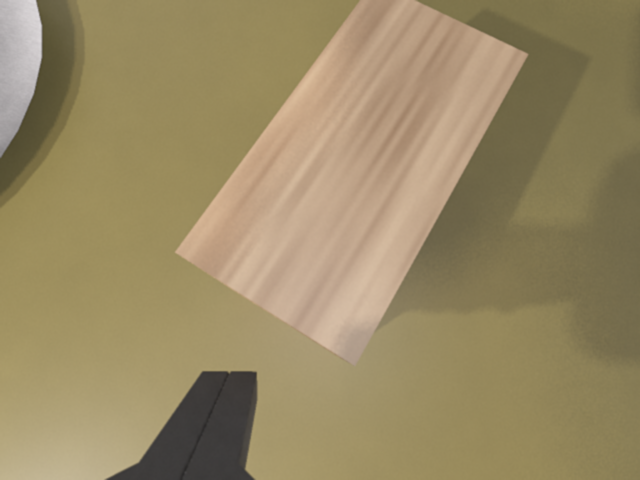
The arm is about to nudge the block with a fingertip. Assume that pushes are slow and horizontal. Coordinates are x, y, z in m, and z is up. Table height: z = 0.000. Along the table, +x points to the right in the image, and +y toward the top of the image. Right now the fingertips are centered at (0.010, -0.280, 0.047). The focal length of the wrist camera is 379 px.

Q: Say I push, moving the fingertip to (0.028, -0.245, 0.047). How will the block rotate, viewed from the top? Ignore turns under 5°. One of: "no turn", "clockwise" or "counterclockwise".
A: no turn

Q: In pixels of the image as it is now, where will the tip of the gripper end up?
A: (293, 268)

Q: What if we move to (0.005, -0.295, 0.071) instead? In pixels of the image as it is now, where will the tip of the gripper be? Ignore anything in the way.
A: (179, 472)

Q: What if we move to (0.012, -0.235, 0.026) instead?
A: (256, 252)
